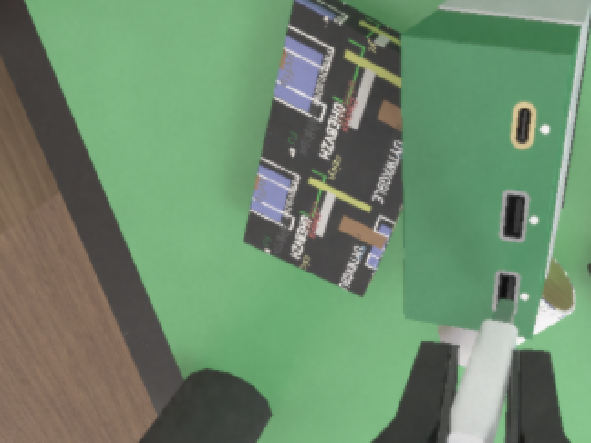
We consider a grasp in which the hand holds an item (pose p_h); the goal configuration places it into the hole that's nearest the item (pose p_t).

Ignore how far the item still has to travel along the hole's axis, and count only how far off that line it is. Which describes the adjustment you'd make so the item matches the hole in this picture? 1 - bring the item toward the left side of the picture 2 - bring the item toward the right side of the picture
1
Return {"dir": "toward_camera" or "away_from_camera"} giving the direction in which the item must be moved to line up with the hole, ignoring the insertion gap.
{"dir": "toward_camera"}
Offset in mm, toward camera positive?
-3 mm
